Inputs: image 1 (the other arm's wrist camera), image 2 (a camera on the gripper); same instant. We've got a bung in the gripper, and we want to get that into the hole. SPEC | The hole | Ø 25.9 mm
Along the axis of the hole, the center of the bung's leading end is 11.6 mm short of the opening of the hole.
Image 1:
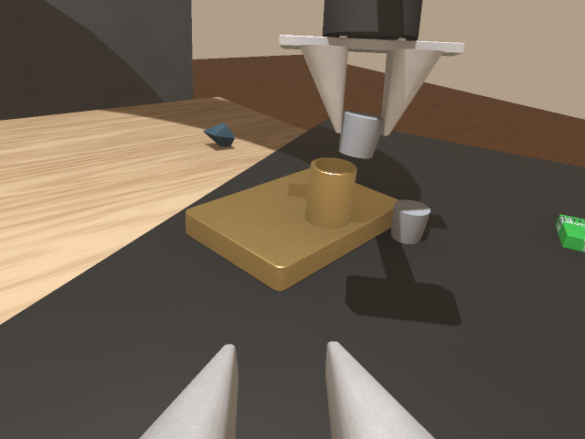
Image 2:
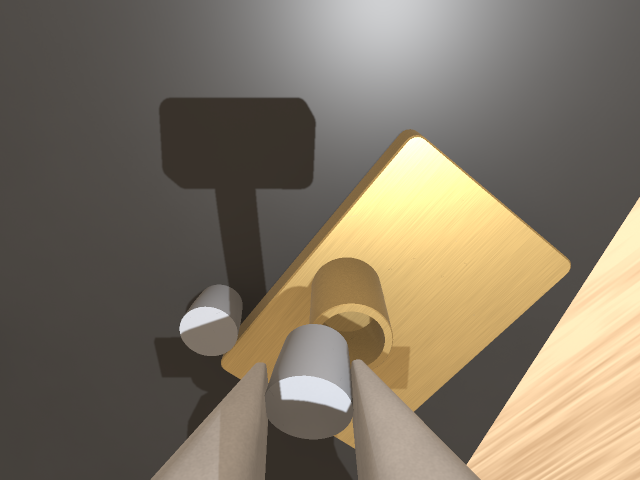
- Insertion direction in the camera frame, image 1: [-0.08, 0.88, 0.46]
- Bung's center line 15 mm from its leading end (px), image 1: (360, 131)
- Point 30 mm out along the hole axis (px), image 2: (355, 397)

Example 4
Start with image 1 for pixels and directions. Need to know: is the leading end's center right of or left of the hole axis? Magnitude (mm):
13.1 mm right

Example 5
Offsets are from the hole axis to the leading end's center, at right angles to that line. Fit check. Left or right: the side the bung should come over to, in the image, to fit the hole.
Left
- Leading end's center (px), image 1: (355, 153)
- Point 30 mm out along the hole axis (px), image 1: (339, 122)
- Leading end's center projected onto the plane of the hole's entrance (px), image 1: (352, 169)

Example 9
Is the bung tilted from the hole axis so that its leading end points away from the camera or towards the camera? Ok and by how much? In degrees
6.7 degrees towards

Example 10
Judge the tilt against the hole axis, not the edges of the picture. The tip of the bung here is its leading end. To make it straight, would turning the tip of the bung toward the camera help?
No
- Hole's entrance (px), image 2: (350, 341)
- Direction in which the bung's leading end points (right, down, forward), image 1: [-0.17, 0.92, 0.36]

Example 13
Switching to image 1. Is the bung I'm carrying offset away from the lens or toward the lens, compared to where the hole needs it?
It's offset toward the lens.

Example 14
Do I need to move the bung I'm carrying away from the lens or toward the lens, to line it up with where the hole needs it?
I need to move it away from the lens.
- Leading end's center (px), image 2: (316, 349)
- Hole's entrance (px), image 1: (334, 165)
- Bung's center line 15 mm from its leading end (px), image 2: (311, 382)
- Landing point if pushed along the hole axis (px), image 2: (316, 330)

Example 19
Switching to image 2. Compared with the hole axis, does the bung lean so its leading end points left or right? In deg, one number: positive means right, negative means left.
4.6
